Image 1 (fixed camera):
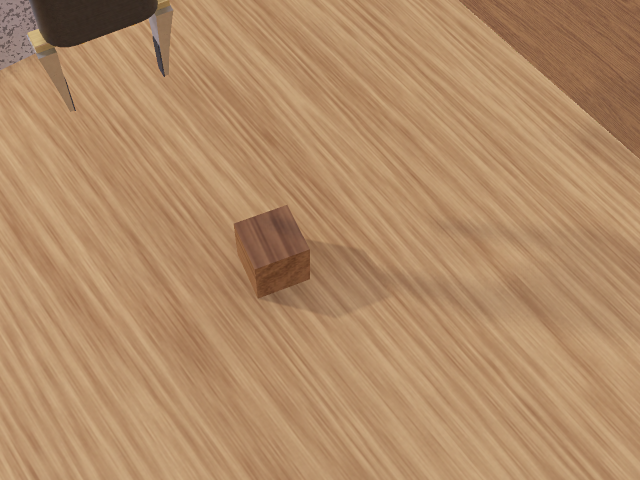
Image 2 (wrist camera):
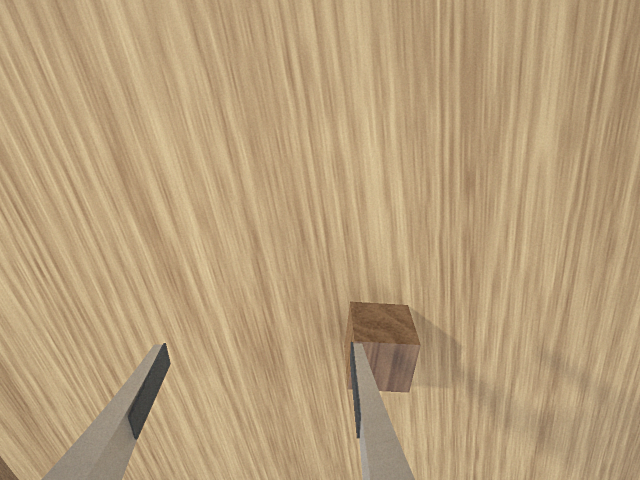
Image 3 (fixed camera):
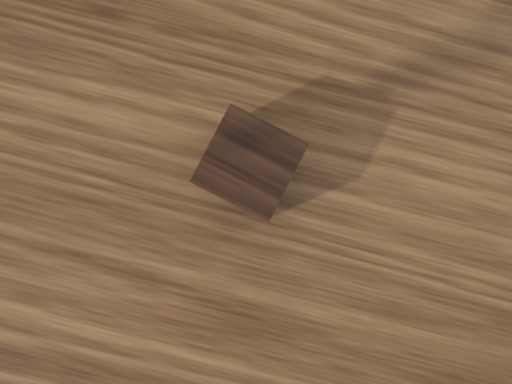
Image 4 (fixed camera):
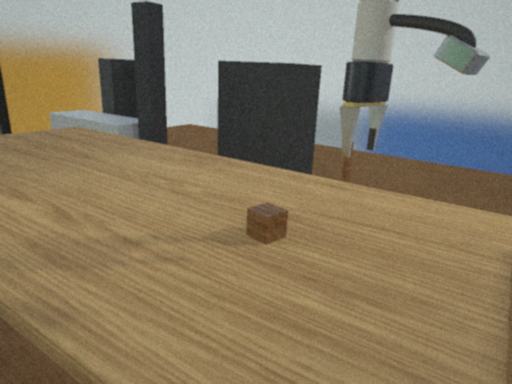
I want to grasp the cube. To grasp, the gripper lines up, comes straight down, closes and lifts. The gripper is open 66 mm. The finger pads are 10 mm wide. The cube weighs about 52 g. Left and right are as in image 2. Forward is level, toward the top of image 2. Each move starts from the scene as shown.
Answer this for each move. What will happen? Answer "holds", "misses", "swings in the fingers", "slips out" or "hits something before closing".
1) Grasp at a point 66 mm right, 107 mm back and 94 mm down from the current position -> misses
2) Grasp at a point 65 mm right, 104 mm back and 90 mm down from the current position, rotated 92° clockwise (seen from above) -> misses
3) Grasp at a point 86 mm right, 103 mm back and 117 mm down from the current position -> hits something before closing
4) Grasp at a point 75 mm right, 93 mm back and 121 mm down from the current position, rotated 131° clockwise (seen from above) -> hits something before closing
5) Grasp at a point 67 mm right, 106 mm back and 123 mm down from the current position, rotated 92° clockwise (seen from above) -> holds
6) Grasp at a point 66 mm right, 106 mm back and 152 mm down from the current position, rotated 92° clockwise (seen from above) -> hits something before closing
